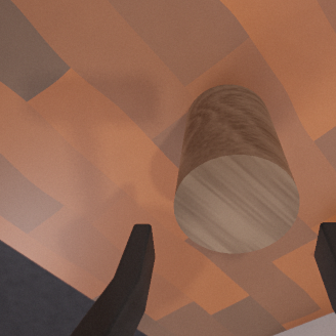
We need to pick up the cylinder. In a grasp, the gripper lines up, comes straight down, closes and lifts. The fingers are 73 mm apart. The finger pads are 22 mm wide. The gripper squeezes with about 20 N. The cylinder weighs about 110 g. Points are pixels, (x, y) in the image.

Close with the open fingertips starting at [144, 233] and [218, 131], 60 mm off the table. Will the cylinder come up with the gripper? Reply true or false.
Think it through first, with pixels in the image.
Way in: a finger hits the cylinder at [252, 155].
Answer: false
